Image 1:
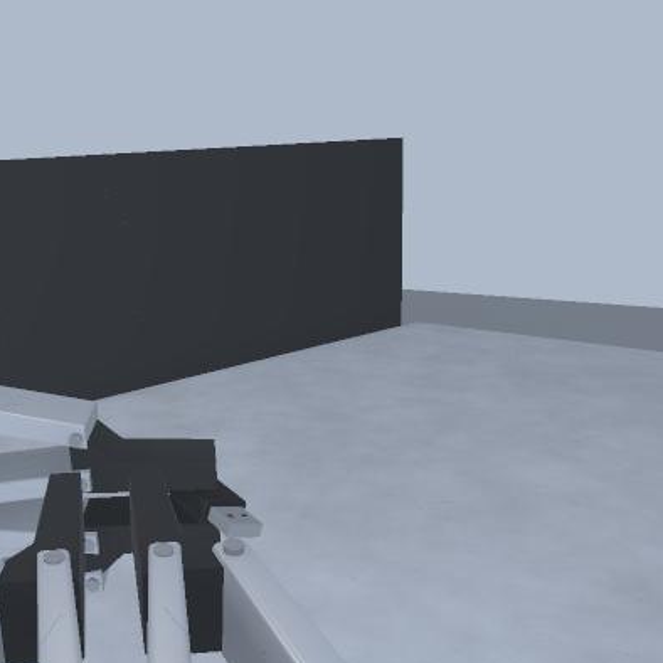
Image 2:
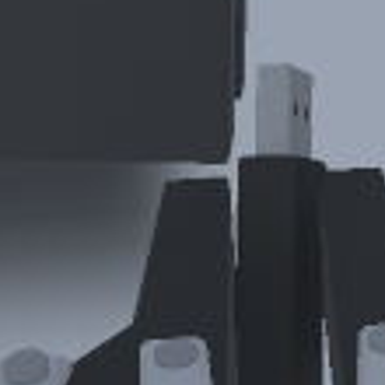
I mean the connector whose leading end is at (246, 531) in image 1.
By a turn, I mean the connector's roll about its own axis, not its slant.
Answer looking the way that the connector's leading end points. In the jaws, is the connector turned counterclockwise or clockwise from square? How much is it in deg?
17° counterclockwise
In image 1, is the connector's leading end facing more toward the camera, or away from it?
toward
